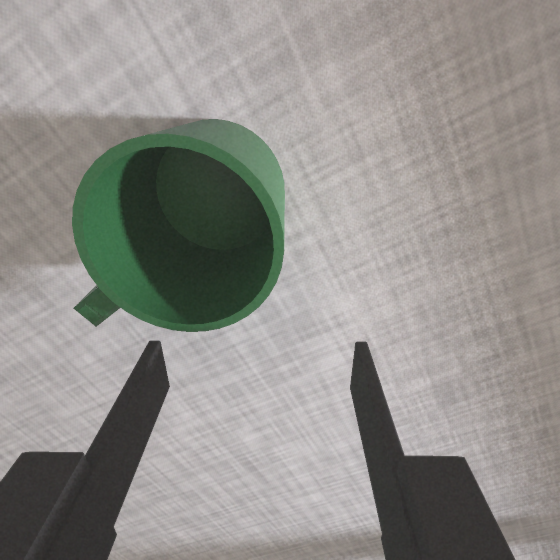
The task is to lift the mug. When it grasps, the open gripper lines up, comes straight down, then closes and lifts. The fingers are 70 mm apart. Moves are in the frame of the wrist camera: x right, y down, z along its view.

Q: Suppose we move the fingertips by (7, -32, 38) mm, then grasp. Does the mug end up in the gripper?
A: No.

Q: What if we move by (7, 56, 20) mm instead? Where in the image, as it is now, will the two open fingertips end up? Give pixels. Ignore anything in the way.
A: (197, 481) and (358, 483)

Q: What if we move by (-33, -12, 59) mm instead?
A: (141, 316) and (269, 317)
